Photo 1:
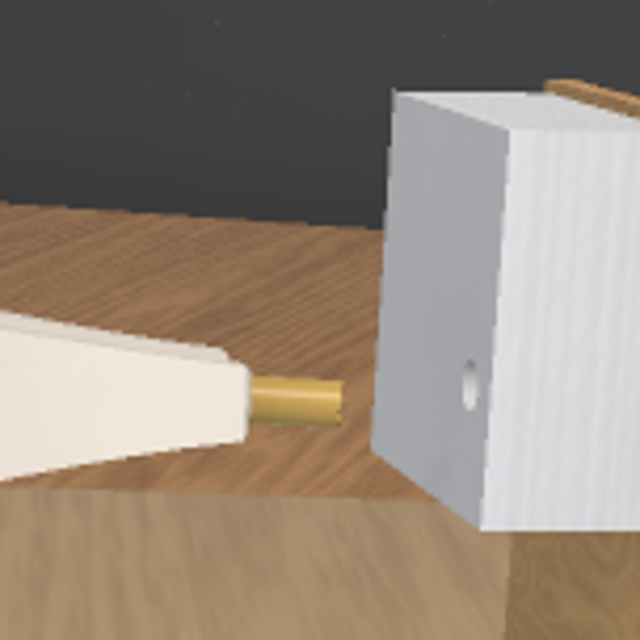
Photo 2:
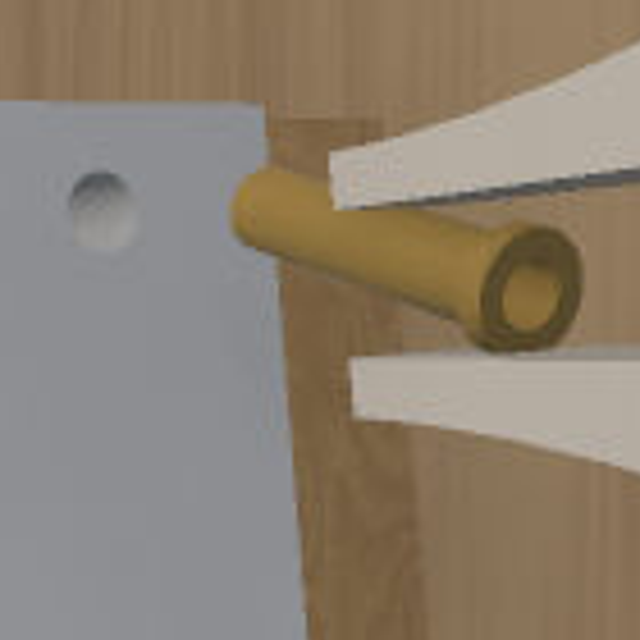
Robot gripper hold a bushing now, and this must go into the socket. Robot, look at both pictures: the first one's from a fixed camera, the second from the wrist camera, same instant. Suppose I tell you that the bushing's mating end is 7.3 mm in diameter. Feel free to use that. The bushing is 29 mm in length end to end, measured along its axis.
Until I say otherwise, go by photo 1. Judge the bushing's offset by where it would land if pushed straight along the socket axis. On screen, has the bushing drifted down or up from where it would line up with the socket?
Down
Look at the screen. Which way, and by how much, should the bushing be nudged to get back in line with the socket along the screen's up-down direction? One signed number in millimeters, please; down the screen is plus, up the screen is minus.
-3.1 mm
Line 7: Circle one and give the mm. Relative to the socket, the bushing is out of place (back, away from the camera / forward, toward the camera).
Back, away from the camera, 1.9 mm
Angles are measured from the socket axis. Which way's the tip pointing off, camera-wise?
Toward the camera.
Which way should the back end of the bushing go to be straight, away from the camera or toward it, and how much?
Toward the camera, 17 degrees.
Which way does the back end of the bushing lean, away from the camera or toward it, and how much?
Away from the camera, 17 degrees.
